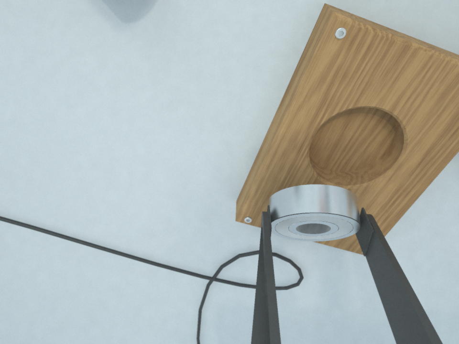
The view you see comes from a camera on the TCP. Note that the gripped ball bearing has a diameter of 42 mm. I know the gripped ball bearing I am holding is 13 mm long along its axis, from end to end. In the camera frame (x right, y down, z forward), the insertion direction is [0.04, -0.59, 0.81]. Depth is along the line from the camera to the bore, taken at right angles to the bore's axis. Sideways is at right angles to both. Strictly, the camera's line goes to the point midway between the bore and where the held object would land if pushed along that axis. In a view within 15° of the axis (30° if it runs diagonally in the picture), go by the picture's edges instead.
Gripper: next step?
Swing the gripped ball bearing's rear end 12° right and 24° towards the camera, pivoting on its leading end. Shift the gripped ball bearing 27 mm right and 14 mm towards the camera. Then push it straight in.

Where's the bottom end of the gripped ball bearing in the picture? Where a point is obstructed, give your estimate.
[311, 202]

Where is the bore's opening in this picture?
[356, 150]

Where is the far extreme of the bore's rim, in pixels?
[365, 184]

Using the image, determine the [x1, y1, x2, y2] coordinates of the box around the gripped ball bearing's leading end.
[268, 184, 357, 217]

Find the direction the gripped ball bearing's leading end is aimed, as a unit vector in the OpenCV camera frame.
[0.06, -0.89, 0.45]

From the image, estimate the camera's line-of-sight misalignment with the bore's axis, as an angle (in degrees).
36°

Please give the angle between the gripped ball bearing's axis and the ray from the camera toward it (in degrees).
68°

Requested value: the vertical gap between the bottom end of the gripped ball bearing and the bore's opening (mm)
10 mm

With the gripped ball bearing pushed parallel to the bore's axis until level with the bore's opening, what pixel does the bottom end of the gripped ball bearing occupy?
[309, 190]
